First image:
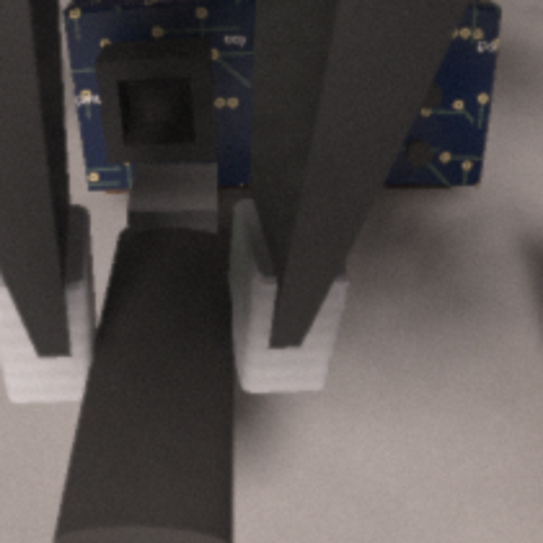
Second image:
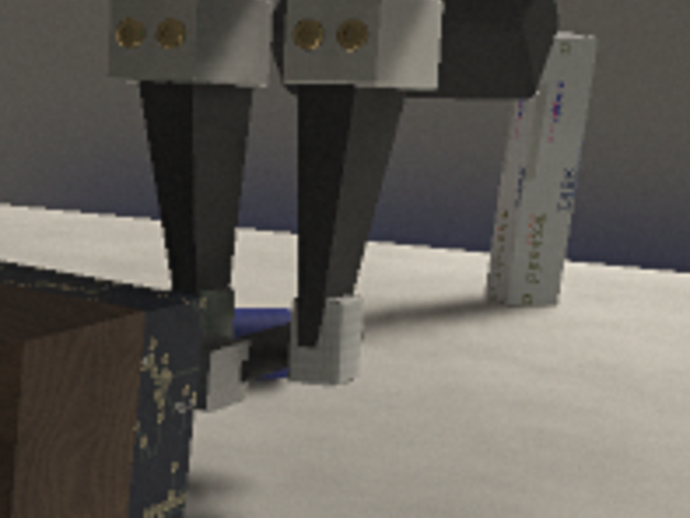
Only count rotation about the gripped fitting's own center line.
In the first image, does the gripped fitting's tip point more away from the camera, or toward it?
Away
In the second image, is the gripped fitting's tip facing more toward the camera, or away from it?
Toward
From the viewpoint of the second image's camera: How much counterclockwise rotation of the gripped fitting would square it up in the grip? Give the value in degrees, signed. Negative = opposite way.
3.1
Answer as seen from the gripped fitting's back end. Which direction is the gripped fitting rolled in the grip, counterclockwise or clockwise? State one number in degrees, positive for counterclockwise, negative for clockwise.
3.1
